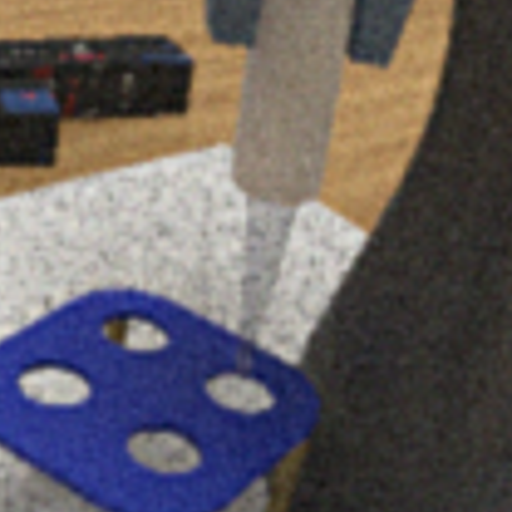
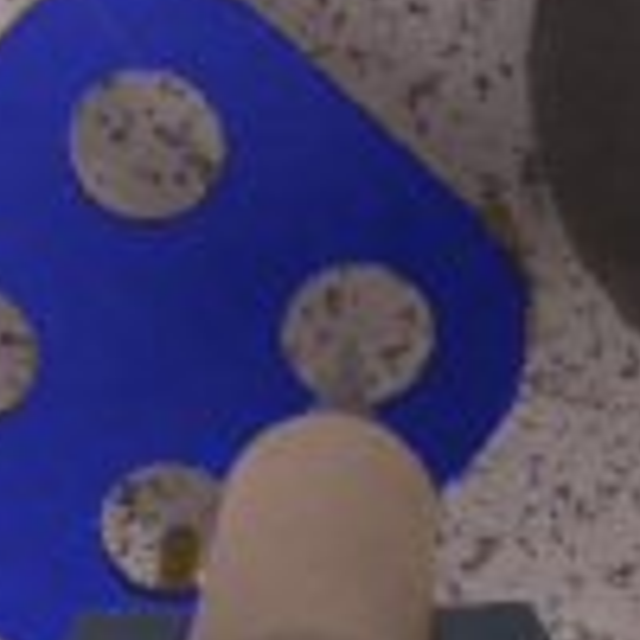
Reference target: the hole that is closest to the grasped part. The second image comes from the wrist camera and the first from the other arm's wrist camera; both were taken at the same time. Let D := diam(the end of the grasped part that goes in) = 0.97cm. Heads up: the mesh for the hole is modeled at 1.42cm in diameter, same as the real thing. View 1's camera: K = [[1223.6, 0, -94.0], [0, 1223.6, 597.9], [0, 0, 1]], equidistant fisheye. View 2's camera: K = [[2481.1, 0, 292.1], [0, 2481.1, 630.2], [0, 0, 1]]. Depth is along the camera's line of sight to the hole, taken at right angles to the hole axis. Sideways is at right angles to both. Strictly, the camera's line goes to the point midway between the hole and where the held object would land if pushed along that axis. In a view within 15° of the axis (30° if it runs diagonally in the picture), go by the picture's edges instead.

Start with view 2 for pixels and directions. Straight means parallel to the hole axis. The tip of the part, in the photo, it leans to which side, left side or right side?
right

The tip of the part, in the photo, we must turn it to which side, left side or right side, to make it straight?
left
